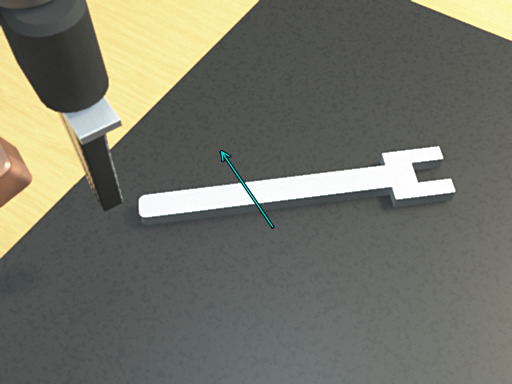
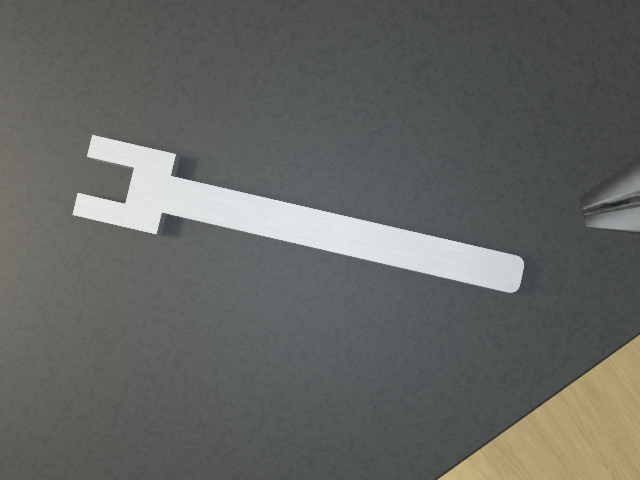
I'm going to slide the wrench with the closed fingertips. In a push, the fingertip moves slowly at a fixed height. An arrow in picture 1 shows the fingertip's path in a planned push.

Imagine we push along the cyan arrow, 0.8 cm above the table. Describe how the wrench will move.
It slides, and turns clockwise by about 25° (seen from above).
